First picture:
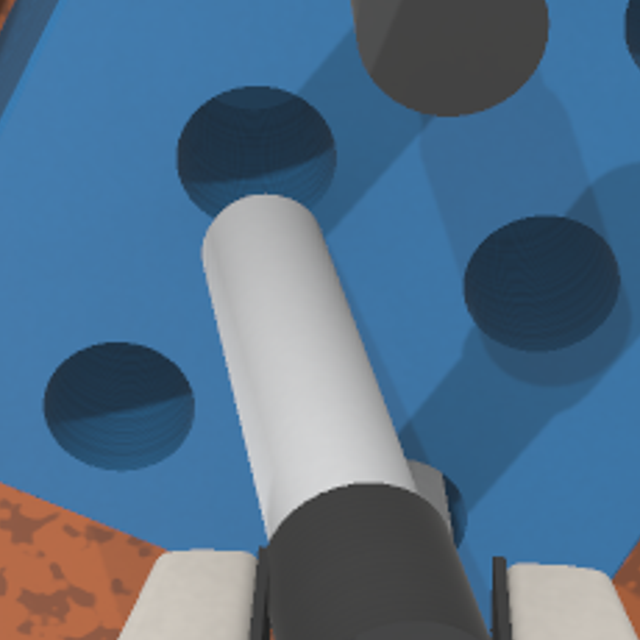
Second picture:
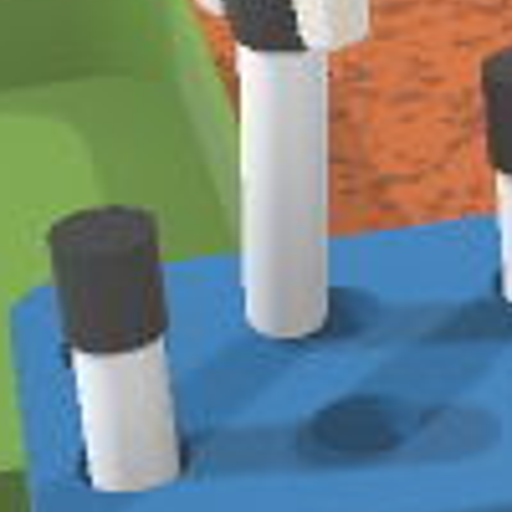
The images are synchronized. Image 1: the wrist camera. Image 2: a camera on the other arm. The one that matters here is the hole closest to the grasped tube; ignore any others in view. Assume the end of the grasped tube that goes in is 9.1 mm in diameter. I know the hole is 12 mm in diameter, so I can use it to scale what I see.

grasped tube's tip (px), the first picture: (260, 243)
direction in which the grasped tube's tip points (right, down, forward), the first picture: [-0.13, -0.33, 0.94]
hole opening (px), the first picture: (256, 158)
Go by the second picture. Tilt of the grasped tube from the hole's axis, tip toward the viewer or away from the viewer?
away
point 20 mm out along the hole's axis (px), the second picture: (314, 152)
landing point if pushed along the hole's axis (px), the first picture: (260, 229)
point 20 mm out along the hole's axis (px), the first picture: (259, 301)
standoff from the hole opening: 2.1 mm
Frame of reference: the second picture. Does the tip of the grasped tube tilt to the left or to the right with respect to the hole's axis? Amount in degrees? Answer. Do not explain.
4° left
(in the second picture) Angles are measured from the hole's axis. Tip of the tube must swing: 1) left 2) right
2
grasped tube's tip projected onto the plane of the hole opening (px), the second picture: (288, 332)
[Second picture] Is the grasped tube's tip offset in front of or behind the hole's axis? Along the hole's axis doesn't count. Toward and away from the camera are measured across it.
in front
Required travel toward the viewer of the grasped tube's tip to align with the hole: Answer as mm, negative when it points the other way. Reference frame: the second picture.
-3.4
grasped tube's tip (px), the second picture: (286, 316)
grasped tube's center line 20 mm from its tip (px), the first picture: (306, 396)
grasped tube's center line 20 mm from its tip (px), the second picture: (284, 162)
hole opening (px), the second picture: (331, 313)
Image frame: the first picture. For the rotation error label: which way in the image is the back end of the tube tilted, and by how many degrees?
Right, 8°
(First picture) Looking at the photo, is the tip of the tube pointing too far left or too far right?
It's pointing too far left.
